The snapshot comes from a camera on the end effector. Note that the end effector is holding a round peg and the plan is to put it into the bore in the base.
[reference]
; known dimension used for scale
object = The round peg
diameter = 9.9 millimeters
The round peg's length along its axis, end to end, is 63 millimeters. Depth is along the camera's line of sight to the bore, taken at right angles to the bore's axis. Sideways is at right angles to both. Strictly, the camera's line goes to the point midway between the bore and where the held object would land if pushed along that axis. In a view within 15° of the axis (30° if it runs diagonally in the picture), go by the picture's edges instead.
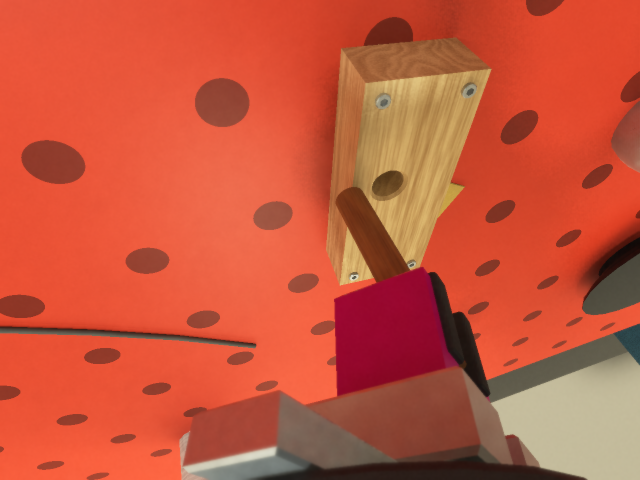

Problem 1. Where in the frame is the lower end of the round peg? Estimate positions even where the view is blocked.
[349, 198]
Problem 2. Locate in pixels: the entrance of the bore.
[389, 185]
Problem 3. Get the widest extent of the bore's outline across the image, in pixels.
34 px
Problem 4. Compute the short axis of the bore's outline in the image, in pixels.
22 px
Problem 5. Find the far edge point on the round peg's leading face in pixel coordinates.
[354, 207]
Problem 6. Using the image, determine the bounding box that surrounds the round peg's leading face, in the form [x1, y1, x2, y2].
[335, 187, 363, 210]
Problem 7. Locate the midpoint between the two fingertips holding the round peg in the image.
[405, 313]
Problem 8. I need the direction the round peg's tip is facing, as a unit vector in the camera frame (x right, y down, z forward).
[-0.31, -0.71, 0.63]
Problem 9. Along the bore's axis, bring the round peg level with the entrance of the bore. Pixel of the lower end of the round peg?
[349, 198]
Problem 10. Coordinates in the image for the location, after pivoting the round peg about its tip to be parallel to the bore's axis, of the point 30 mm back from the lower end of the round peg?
[383, 269]
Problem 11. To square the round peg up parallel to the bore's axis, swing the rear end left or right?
Left
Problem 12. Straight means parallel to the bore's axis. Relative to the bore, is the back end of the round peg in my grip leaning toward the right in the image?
Yes
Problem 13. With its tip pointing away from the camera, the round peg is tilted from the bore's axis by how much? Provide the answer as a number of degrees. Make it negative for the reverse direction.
0
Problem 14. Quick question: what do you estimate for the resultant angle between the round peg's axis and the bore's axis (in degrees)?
3°
